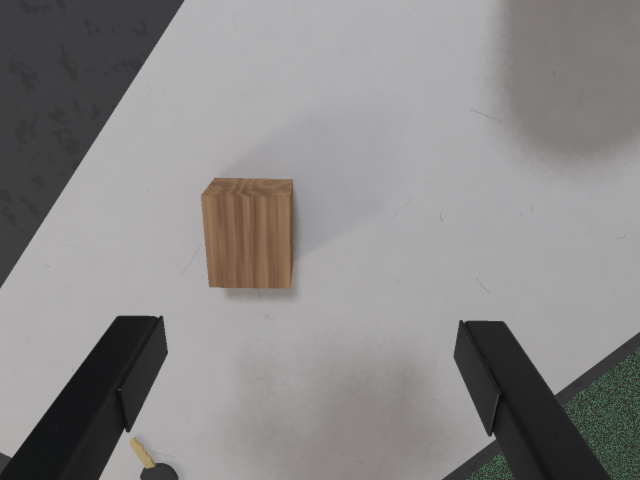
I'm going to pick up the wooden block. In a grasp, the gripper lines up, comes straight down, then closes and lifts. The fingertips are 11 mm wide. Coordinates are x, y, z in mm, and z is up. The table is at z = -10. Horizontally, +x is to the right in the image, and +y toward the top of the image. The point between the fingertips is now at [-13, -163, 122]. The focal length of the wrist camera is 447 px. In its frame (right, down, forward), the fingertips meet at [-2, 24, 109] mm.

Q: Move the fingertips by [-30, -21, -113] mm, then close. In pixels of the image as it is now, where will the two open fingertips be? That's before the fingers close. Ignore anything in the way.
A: [180, 234] and [324, 237]

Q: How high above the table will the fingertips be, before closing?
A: 19 mm

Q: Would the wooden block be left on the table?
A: No

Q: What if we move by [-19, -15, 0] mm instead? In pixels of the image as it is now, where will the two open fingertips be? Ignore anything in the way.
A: [99, 382] and [376, 385]

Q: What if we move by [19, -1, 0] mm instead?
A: [244, 337] and [533, 341]

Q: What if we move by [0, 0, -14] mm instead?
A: [182, 303] and [441, 307]

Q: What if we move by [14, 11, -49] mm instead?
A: [247, 221] and [458, 225]

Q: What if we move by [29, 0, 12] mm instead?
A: [282, 366] and [603, 371]
